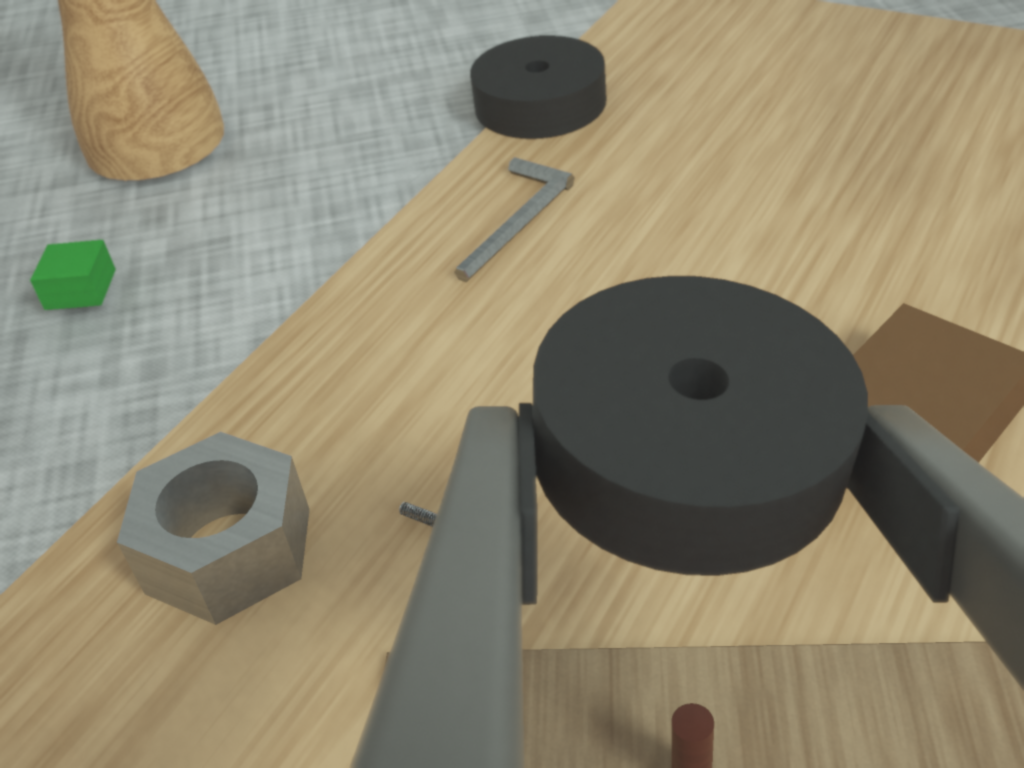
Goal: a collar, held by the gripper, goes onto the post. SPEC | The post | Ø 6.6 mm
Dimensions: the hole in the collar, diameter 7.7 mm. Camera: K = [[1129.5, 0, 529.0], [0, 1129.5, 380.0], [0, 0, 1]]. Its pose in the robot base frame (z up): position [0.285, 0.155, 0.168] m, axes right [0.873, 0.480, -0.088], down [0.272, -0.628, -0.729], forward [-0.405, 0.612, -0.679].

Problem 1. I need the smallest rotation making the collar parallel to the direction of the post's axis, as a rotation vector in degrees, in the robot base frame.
[2, -5, 0]
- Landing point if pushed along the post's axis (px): (685, 646)
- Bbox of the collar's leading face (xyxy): [531, 345, 846, 577]
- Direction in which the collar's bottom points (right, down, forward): [-0.01, 0.72, 0.69]

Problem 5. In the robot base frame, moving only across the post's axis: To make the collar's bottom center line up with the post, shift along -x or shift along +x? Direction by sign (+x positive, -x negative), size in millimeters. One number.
6.3
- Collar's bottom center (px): (687, 450)

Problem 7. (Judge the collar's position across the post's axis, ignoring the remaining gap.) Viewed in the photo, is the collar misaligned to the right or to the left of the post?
Left

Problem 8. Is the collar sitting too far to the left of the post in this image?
Yes
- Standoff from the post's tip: 46.5 mm

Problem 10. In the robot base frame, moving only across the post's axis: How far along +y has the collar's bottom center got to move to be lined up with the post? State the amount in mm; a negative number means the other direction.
-12.0

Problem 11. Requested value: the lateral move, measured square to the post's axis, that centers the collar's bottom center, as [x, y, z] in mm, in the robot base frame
[6.3, -12.0, 0.0]
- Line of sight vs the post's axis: 30 degrees

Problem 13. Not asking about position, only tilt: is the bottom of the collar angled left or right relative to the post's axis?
Left

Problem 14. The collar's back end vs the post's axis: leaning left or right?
Right

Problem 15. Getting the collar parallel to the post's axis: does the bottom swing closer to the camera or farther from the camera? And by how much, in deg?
0 degrees
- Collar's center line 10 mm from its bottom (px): (695, 397)

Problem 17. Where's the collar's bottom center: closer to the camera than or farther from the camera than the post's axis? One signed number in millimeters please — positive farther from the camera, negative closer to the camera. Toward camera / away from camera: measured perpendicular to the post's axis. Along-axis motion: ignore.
13.5

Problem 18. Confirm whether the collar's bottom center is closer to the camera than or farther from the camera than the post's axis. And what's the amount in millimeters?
13.5 mm farther
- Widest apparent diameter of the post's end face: 43 px
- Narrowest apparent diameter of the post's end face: 38 px
